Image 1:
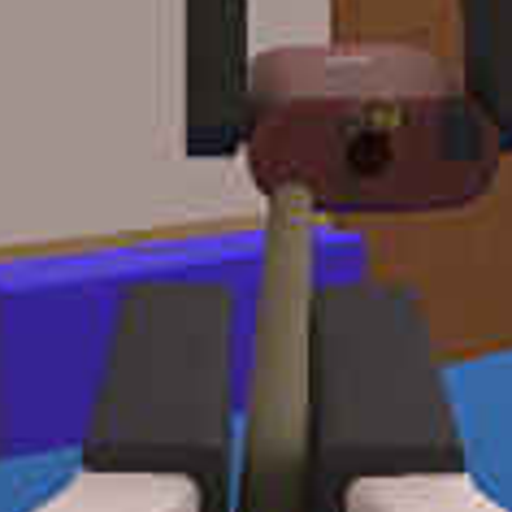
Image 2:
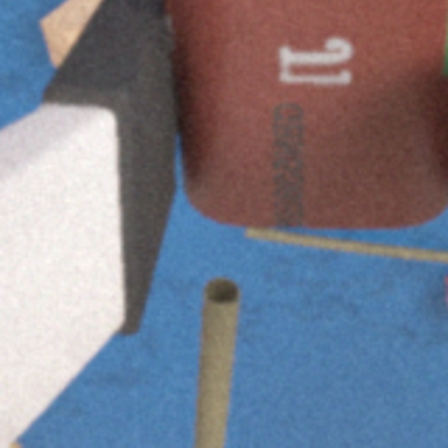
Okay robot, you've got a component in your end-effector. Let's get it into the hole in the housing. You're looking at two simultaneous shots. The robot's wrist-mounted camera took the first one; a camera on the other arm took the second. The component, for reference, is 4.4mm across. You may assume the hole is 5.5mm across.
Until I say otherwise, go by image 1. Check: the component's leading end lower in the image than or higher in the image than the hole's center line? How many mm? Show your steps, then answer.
Tip at [291, 204], hole at [369, 154]
Gap along the axis ≈ 20.8 mm
Pushed straight in, it lands at [278, 158]
Its miss has a component of 2.1 px down in the image
Scale that way ≈ 8.51 px/mm
Offset = 2.1 / 8.51 = 0.2 mm
So: 0.2 mm lower
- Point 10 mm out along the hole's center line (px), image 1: [380, 175]
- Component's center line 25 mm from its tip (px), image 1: [287, 275]
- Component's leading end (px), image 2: [222, 291]
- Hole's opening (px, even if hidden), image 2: [311, 190]
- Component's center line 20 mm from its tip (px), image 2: [215, 371]
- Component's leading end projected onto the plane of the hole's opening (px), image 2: [213, 184]
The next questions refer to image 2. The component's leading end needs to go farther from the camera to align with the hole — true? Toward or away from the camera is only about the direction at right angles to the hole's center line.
No
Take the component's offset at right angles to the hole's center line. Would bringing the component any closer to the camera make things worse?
No
